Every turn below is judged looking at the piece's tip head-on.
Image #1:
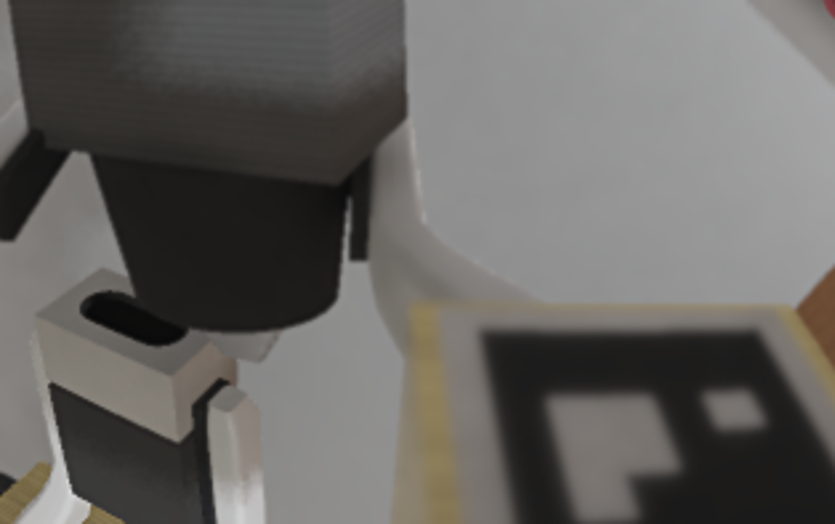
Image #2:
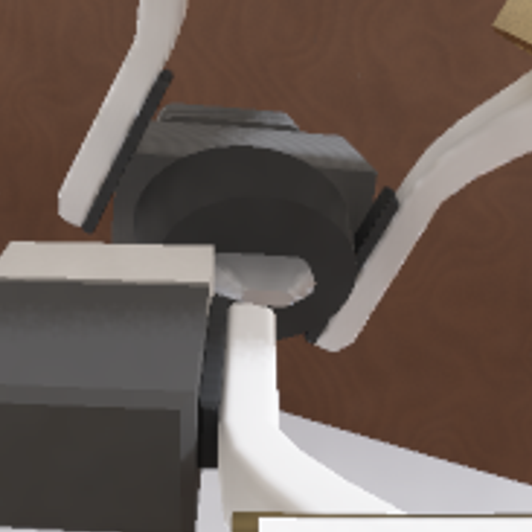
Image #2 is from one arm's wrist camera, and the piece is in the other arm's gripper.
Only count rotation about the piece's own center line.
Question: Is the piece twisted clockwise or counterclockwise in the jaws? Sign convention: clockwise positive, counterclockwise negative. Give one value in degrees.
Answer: -22

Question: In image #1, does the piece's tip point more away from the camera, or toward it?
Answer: away

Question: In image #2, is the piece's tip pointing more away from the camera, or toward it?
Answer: toward
